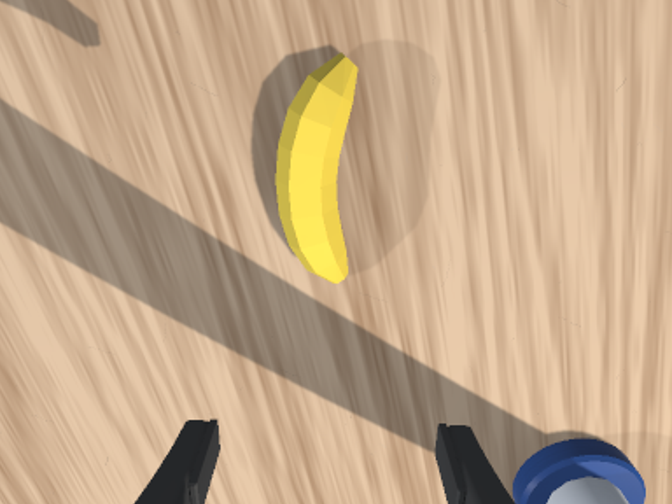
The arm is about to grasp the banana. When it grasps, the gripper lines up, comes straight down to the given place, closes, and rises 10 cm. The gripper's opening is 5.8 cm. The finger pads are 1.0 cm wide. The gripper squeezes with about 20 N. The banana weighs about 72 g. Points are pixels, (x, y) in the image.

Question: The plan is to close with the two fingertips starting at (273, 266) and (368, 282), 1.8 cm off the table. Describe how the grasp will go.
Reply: It slips out of the fingers as they lift.
